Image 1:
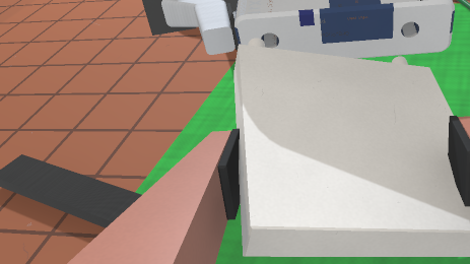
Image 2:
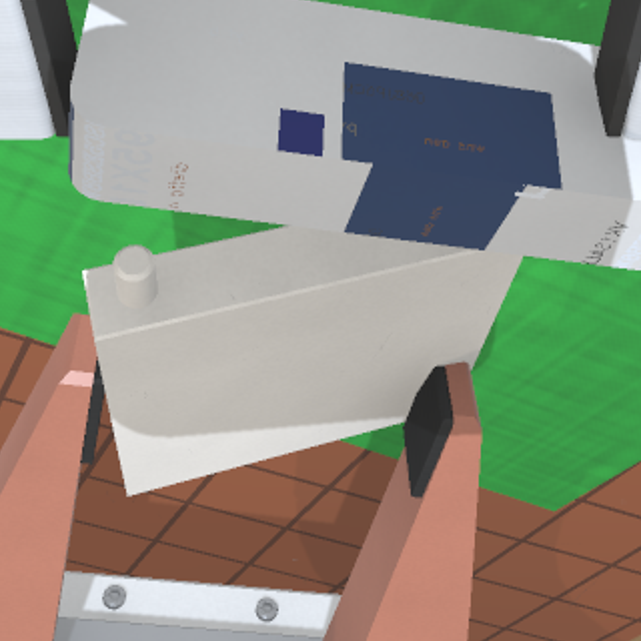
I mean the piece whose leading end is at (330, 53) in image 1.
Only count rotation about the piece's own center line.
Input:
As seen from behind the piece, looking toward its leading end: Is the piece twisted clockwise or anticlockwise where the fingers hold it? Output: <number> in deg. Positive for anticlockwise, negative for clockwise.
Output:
-18

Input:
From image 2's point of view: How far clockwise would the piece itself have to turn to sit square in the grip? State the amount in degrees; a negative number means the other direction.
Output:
18

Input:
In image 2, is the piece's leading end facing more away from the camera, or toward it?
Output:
toward

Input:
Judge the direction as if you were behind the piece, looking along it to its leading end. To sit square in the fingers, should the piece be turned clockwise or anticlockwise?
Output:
anticlockwise

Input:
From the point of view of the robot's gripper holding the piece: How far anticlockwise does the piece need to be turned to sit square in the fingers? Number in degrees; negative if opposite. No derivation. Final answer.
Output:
18

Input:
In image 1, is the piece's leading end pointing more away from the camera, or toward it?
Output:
away
